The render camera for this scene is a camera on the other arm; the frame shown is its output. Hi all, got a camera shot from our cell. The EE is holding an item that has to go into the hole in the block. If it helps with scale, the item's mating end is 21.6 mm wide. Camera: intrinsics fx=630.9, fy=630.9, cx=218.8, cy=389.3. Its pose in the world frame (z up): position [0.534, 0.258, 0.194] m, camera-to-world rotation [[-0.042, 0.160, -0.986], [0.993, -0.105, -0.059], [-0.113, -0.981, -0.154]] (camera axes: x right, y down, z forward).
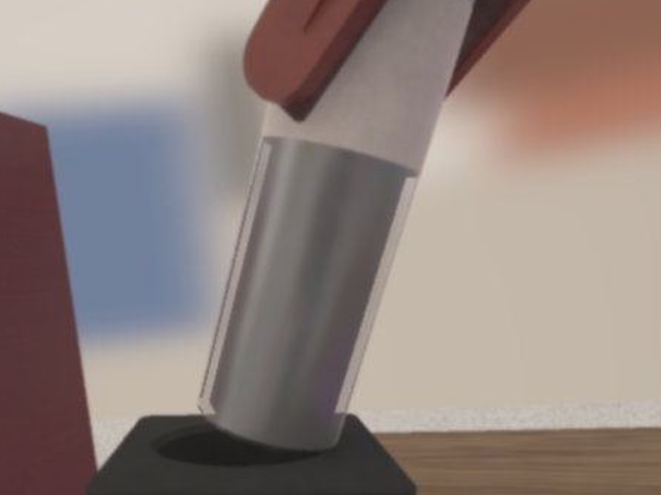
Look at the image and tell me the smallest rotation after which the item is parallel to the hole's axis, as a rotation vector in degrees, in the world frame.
[15, -6, 1]
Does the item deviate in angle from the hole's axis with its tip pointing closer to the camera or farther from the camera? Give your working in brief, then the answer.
If it were straight, the item would be seen about 77° from end-on
It's seen about 72° from end-on
Its tail end leans 77 - 72 = 5° closer to the camera, so its tip points farther from the camera
=> Farther
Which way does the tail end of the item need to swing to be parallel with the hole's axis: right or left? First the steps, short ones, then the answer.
Tip at (266, 425)
50 mm back along its center line: (364, 67)
If it were straight, that would be at (263, 68)
The difference has a component of 97.3 px right
At about 7.59 px/mm, that's 97.3 / 7.59 = 12.8 mm
Its tail end leans asin(12.8 / 50) = 15° that way, so its tip points left
=> Left
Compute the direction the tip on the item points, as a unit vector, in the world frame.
[-0.11, -0.34, -0.93]
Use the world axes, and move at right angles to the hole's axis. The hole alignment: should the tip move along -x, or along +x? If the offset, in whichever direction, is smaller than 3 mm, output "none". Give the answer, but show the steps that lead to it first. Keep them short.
Move right ≈ -3.9 mm, along [0.01, 1.00, -0.09]
Move farther from the camera ≈ 1.6 mm, along [-1.00, 0.01, 0.00]
x: -3.9 × 0.01 + 1.6 × -1.0 = -1.6 mm
=> none
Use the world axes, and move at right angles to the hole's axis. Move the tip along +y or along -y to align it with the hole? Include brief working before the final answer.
Move right ≈ -3.9 mm, along [0.01, 1.00, -0.09]
Move farther from the camera ≈ 1.6 mm, along [-1.00, 0.01, 0.00]
y: -3.9 × 1.0 + 1.6 × 0.01 = -3.9 mm
=> -y
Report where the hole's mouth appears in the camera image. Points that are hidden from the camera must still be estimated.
(240, 441)
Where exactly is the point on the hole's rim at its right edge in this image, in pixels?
(323, 440)
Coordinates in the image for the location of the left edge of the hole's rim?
(158, 441)
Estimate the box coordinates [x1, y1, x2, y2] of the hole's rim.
[158, 423, 323, 464]
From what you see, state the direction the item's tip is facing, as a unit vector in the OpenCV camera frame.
[-0.23, 0.93, 0.27]
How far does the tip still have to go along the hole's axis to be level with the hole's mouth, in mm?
2.8 mm
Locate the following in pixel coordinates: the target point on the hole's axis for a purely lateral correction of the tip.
(240, 423)
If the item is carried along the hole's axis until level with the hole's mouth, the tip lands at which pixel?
(266, 443)
